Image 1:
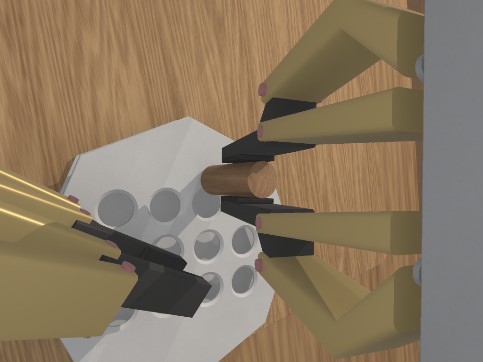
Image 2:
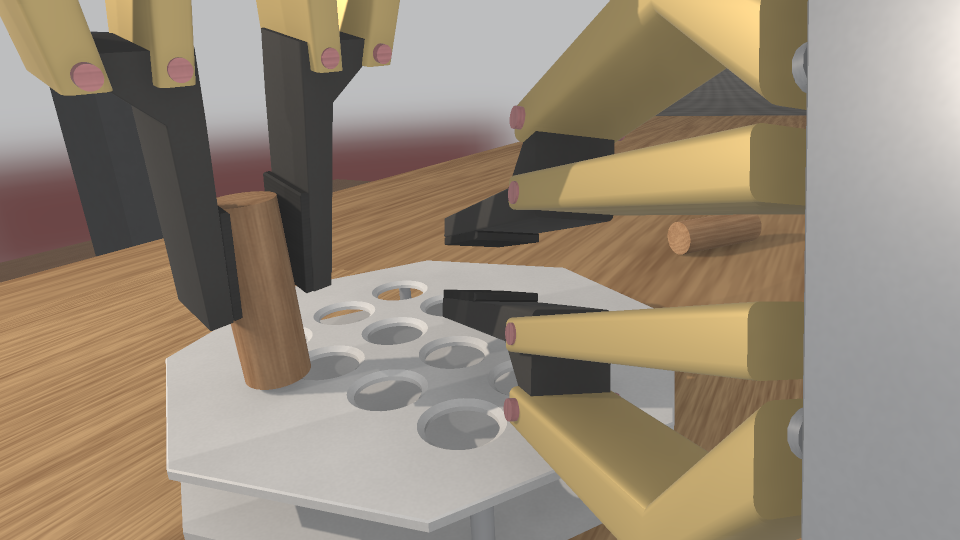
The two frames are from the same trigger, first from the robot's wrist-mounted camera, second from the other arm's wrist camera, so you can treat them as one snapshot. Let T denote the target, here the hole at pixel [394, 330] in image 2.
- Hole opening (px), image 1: (208, 246)
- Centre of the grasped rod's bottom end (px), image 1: (213, 180)
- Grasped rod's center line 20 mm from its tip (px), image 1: (230, 179)
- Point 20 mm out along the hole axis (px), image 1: (224, 254)
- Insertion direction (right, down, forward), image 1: [-0.55, -0.04, 0.83]
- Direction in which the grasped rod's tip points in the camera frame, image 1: [-0.55, 0.00, 0.84]
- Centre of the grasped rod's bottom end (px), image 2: (278, 372)
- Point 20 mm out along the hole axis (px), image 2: (389, 273)
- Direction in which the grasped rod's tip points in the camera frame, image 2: [0.07, 0.93, 0.36]
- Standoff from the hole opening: 2.2 mm
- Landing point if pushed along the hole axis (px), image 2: (279, 379)
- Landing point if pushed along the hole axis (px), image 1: (212, 179)
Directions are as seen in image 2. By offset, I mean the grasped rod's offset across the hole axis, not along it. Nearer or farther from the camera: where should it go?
farther
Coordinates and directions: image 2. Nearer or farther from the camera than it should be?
nearer
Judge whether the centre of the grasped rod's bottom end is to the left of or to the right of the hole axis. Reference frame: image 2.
Left
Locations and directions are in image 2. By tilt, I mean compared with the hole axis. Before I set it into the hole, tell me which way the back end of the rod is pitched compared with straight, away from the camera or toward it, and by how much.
Toward the camera by 2°
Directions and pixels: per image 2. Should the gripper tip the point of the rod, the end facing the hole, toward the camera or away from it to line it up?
Toward the camera
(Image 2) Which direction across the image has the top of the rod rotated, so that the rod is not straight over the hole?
Left
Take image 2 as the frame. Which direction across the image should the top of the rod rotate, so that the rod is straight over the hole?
Right
